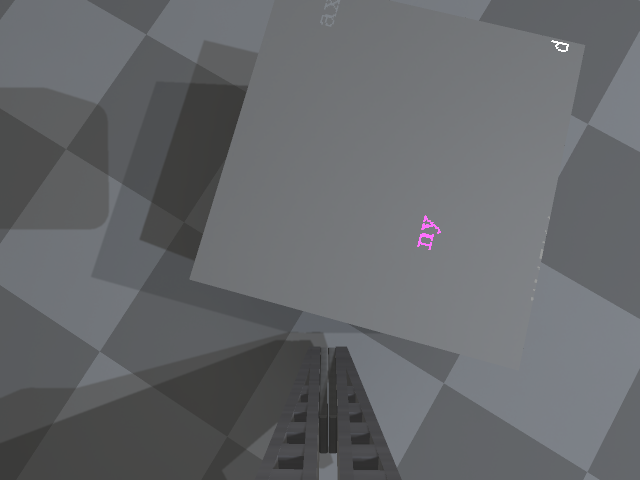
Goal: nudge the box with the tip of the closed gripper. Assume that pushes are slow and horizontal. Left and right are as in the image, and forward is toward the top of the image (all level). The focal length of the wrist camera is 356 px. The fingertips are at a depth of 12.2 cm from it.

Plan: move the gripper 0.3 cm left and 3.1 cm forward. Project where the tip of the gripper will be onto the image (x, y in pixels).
(318, 271)

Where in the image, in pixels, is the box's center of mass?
(376, 188)

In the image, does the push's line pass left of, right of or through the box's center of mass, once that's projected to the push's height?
Left of it

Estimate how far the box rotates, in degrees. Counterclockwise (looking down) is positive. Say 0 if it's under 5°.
-9
